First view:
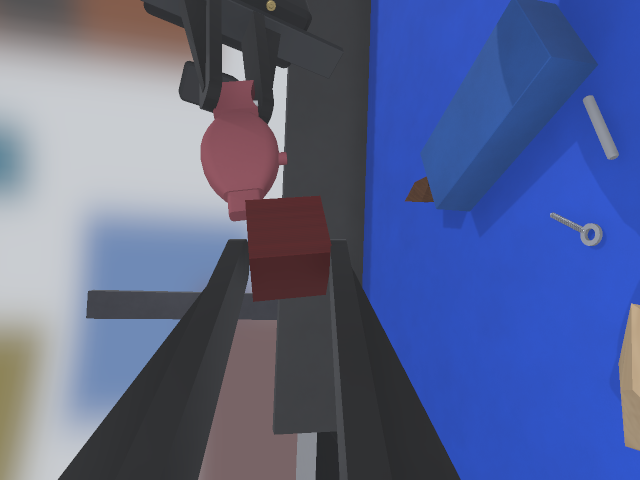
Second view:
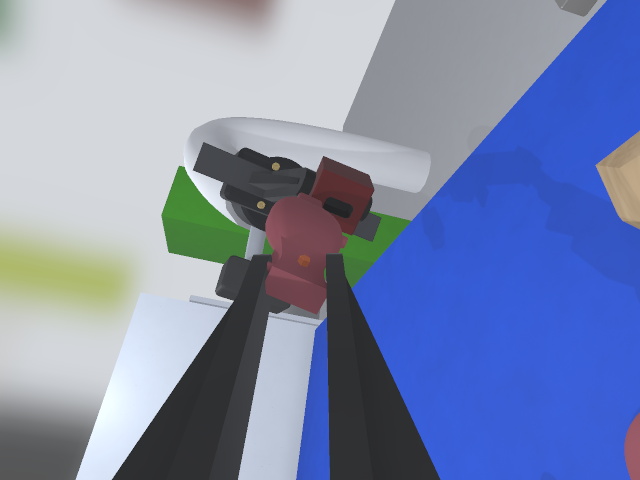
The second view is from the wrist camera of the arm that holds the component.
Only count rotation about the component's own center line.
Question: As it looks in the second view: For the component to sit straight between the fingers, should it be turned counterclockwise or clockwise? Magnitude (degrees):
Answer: Counterclockwise, 26.5°
